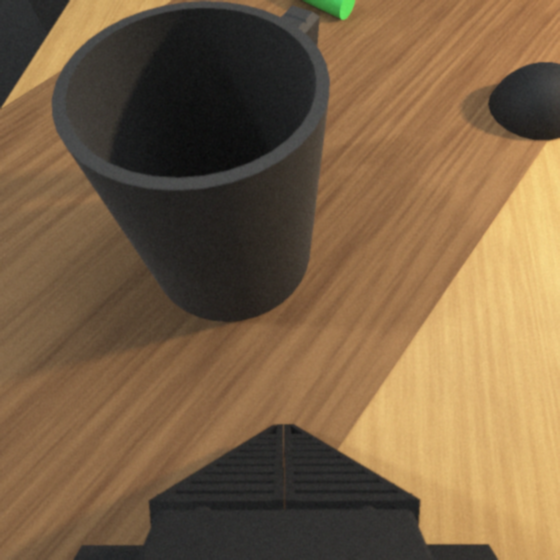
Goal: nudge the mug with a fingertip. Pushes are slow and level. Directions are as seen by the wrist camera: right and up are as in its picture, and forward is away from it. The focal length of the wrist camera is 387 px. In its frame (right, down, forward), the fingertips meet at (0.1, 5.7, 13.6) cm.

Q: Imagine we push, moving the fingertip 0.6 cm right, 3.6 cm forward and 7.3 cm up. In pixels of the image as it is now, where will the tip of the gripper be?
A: (295, 243)

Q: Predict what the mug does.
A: It slides, and turns counterclockwise by about 20° (seen from above).

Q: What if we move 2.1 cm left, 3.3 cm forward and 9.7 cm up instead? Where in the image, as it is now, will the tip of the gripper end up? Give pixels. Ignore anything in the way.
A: (234, 188)
